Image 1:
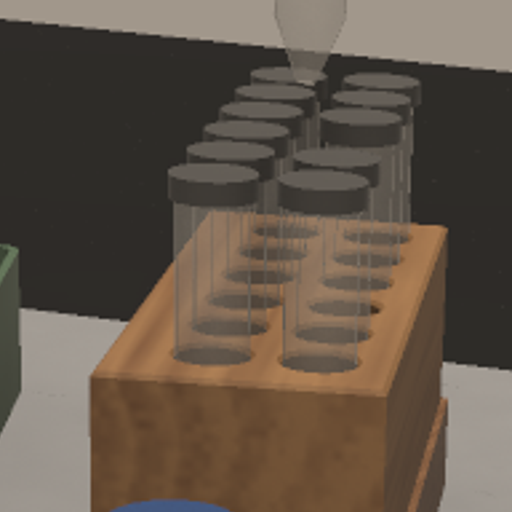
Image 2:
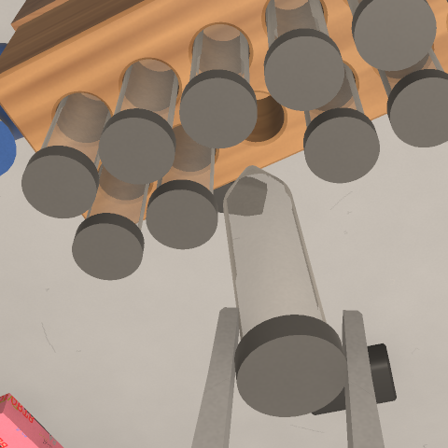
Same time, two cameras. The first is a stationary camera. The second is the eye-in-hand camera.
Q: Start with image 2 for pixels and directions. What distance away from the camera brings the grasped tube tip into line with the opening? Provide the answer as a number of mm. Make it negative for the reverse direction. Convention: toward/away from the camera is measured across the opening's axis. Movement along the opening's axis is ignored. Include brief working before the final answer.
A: Image 2: tip at (251, 172), opening at (256, 119)
Image 1: tip at (305, 82), opening at (345, 306)
Let g be the gap along the axis, d the offset away from image 2's camera, and s the offset to the right in image 2
s ≈ -1.9 mm
In image 2 it looks 12.6 mm out along the axis: 0.45 g + 0.89 d + 0.01 s = 12.6
In image 1 it looks 48.5 mm out along the axis: 0.97 g - 0.13 d + 0.22 s = 48.5
Solving: g = 49.0 mm, d = -10.6 mm
=> +10.6
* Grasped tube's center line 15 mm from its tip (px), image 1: (310, 13)
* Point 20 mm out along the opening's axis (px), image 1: (347, 219)
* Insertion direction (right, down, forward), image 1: [-0.06, 0.92, 0.40]
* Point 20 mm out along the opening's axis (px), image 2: (258, 151)
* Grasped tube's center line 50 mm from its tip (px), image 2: (278, 305)
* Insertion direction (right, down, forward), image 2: [-0.03, -0.56, 0.83]
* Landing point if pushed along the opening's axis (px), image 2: (249, 86)
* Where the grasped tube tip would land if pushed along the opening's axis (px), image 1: (301, 300)
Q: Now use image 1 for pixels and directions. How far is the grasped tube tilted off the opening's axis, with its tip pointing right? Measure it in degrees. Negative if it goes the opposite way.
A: -2
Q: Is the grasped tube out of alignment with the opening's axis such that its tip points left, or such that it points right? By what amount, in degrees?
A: Left, 2 degrees
